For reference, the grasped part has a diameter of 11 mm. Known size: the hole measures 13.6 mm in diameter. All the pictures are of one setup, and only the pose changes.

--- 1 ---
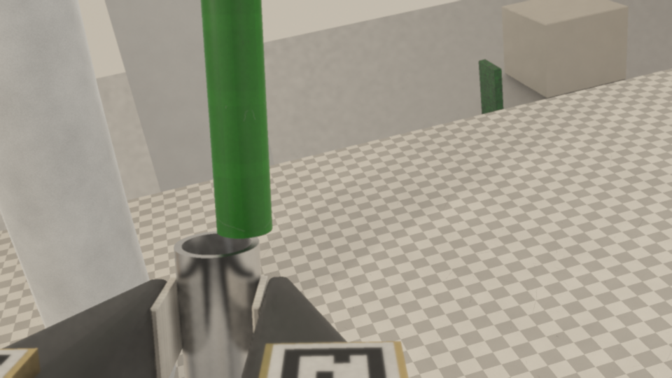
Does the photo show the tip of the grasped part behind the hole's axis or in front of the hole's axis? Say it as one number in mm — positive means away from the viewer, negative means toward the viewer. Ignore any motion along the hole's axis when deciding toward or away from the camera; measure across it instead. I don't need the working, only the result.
0.5
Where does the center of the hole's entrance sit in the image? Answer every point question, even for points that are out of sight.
(216,243)
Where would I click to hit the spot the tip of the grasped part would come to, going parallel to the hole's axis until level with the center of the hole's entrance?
(245,240)
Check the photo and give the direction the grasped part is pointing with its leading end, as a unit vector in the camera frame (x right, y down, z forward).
[0.02, 0.96, 0.26]

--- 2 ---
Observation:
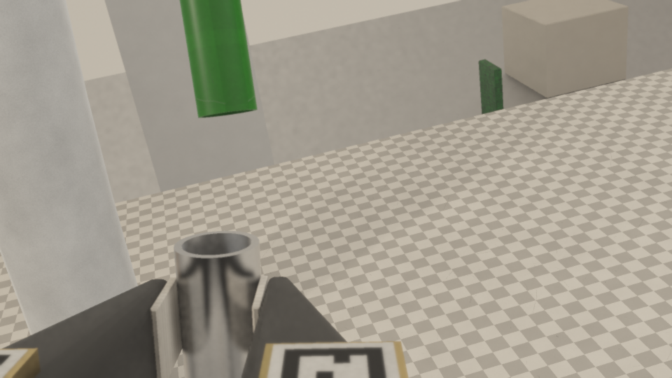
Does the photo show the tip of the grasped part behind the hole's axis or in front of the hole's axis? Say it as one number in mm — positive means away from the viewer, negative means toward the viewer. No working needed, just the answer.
-2.6
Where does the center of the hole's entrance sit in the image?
(216,243)
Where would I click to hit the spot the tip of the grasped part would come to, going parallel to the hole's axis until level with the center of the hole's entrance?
(236,246)
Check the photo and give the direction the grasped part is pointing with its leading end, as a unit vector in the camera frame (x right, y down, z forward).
[0.14, 0.99, 0.07]

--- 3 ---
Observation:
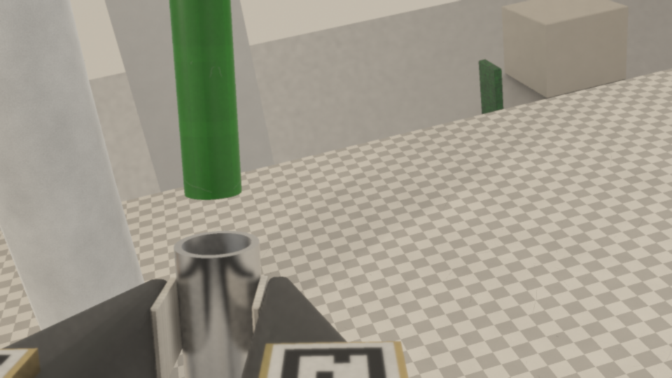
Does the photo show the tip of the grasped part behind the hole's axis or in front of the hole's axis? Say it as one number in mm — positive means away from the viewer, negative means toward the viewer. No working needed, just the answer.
0.0
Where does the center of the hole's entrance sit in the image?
(216,243)
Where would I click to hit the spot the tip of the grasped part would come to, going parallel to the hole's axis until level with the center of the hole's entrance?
(216,243)
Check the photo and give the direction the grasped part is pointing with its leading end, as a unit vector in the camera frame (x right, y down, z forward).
[0.02, 0.97, 0.25]

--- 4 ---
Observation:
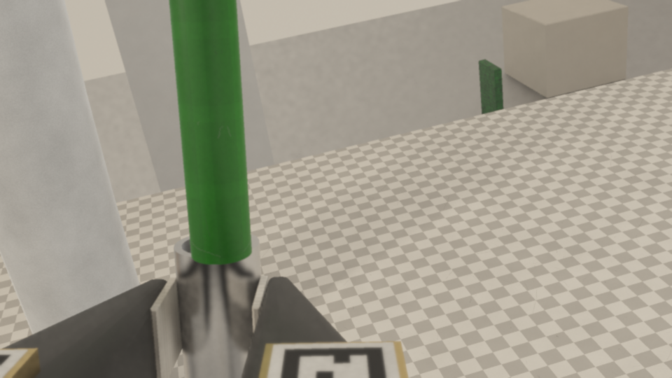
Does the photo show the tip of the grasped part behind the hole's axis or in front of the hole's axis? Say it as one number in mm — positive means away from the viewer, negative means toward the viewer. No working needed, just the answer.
-10.5
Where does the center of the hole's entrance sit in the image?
(216,243)
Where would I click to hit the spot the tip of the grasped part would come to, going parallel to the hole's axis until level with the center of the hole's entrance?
(222,261)
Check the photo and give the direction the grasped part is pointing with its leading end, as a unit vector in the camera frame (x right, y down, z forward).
[0.02, 0.96, 0.29]

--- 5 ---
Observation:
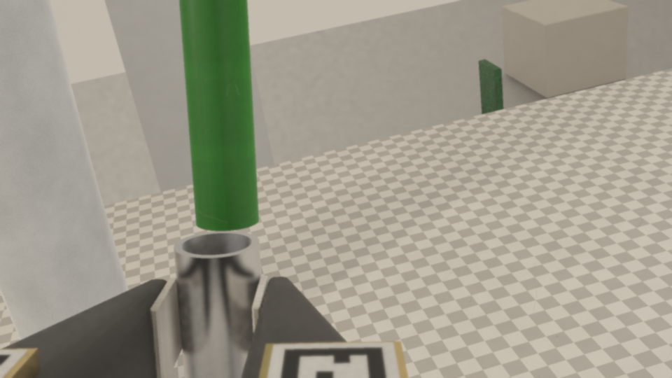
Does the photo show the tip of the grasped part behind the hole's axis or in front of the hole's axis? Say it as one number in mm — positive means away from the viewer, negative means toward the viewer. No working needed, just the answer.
-14.4
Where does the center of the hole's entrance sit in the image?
(216,243)
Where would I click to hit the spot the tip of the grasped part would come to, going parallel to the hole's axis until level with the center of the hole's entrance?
(230,267)
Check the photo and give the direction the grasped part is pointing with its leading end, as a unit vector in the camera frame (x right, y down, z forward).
[0.02, 0.97, 0.25]

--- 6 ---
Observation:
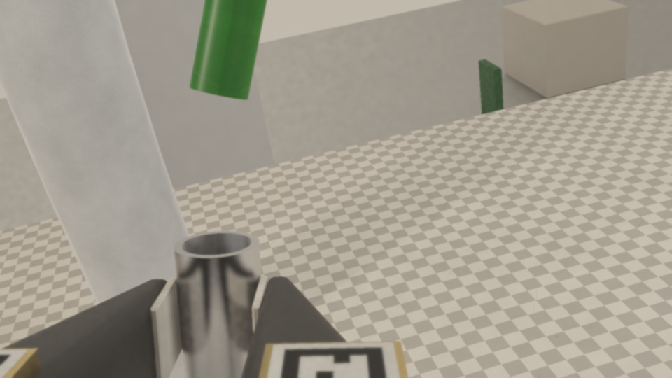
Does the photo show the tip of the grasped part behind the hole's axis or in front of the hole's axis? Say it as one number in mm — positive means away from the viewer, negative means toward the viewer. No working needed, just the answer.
-0.4
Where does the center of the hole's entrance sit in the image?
(216,243)
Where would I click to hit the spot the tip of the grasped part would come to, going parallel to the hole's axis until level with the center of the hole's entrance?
(228,243)
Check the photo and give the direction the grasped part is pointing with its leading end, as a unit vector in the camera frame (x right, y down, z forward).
[-0.21, 0.96, 0.17]

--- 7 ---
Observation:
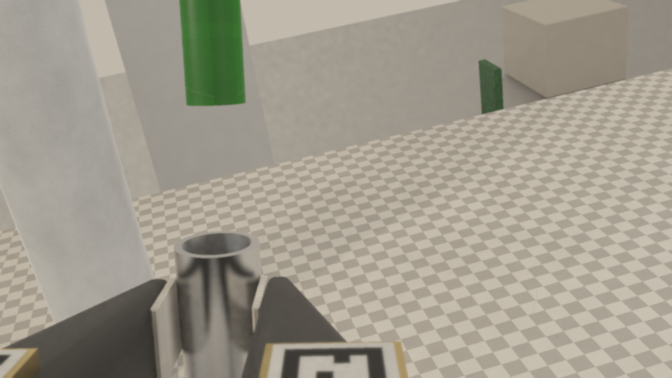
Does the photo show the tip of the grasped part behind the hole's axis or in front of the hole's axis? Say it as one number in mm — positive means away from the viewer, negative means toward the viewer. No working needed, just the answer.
-0.9
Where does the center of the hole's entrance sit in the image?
(216,243)
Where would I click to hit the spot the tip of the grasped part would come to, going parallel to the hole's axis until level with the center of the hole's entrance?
(225,244)
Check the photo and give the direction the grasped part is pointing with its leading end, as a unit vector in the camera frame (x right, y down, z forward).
[0.03, 0.98, 0.19]

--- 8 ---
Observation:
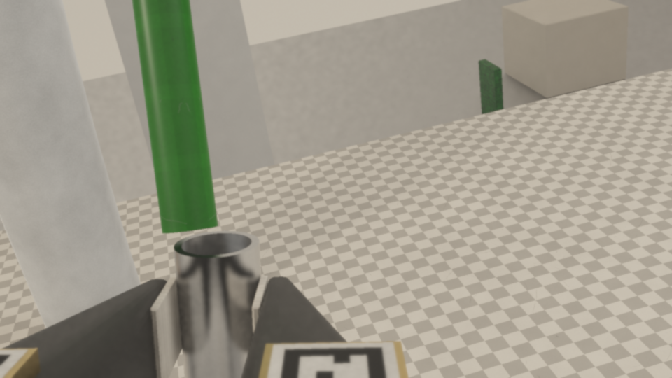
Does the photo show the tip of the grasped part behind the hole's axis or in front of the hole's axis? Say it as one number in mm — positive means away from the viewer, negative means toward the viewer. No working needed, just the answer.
2.7
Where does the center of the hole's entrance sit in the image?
(216,243)
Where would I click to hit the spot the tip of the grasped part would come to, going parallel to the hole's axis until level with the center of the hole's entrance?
(191,241)
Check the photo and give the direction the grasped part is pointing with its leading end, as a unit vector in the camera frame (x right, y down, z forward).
[0.12, 0.99, 0.04]
